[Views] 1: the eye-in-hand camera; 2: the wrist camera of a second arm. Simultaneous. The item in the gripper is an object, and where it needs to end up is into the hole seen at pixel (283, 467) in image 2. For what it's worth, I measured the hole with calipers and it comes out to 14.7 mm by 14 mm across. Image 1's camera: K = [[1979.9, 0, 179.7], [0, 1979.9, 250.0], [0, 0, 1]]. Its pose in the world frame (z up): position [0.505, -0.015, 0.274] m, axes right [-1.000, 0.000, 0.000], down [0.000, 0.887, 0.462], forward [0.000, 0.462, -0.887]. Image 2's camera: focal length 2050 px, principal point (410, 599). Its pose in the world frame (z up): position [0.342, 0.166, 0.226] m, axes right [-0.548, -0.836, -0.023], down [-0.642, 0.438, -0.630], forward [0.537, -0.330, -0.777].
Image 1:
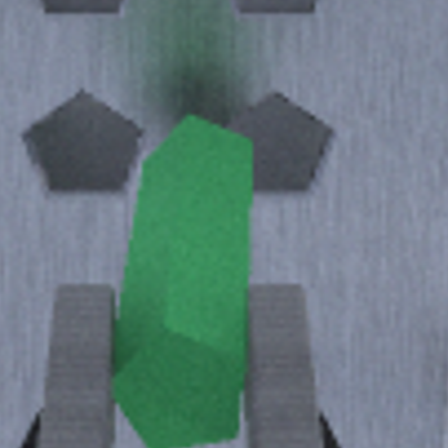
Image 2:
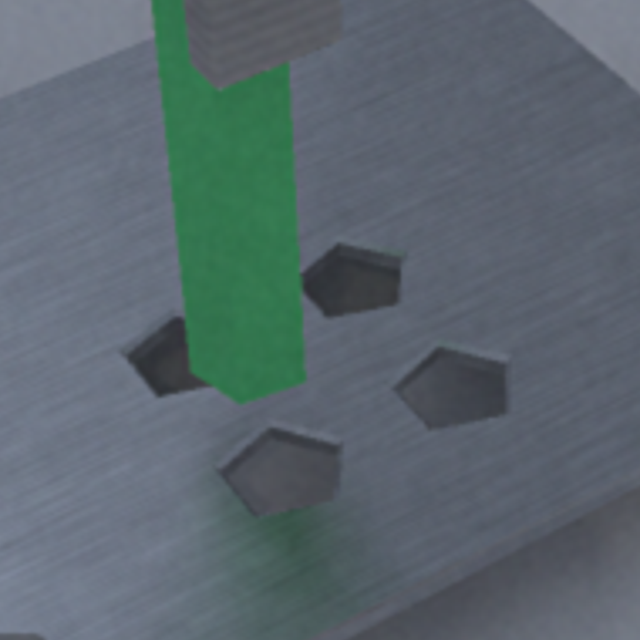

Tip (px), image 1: (202, 168)
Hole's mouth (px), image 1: (273, 152)
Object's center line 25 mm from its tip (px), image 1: (194, 252)
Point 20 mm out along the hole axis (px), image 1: (280, 222)
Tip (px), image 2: (252, 364)
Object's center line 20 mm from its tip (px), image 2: (241, 228)
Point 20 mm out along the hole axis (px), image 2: (270, 346)
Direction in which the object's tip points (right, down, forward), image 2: [0.00, 0.68, 0.73]
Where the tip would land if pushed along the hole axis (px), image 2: (257, 415)
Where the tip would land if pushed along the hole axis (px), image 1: (201, 139)

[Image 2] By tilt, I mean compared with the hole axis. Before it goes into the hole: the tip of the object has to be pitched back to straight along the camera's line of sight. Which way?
Away from the lens

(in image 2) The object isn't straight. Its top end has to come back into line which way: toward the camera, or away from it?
toward

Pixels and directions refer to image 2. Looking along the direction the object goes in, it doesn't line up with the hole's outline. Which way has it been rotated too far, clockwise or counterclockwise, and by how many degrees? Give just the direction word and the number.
counterclockwise 13

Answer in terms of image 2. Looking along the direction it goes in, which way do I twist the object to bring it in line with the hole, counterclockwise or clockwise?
Twist it 13° clockwise.

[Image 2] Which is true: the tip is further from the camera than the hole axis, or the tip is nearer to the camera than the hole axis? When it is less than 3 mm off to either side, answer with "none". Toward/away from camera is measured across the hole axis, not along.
Further

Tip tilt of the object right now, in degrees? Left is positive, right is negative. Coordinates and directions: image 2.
+2°

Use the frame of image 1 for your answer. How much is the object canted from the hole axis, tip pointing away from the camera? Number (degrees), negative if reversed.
3

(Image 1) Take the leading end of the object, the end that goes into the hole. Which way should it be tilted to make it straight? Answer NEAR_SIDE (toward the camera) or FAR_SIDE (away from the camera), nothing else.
NEAR_SIDE
